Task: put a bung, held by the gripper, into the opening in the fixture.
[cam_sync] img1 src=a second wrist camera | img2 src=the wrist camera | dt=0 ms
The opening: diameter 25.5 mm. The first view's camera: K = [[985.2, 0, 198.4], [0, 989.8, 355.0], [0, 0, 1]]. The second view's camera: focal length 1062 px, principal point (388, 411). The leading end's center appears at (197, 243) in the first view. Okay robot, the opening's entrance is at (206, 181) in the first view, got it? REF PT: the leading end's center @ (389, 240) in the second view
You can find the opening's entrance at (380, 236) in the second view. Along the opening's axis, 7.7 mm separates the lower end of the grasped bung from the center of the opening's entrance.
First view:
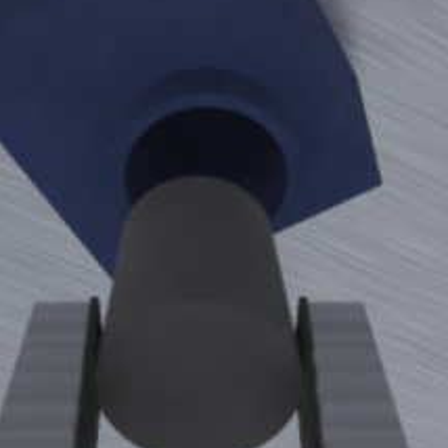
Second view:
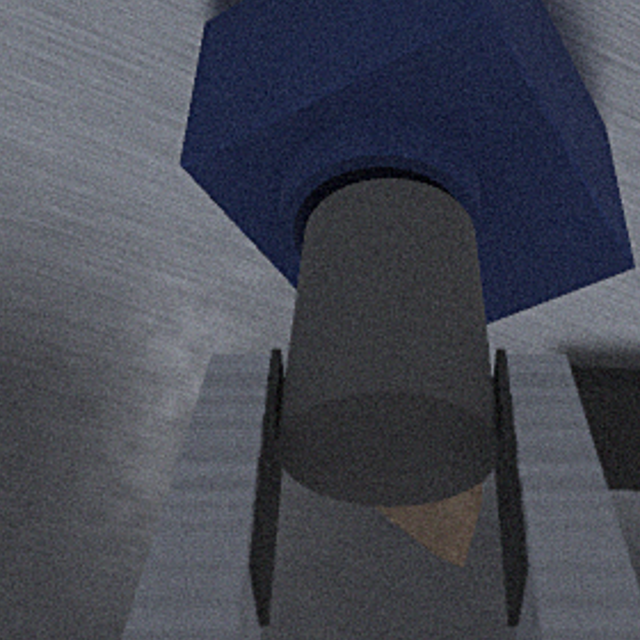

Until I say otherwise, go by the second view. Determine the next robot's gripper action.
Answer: Tilt the bung's back end 5° nearer to the camera, pivoting on its leading end. Shift the bung 1.3 mm to the left and 6.3 mm further from the camera. Then slide it straight in.
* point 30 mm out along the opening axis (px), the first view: (206, 306)
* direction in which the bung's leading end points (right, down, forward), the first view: [-0.01, -0.62, 0.78]
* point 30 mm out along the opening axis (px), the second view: (380, 397)
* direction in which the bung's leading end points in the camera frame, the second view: [0.01, -0.84, 0.55]
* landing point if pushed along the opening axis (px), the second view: (389, 202)
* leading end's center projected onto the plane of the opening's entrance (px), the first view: (197, 214)
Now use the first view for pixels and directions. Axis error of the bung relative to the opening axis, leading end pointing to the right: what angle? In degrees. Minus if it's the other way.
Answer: -1
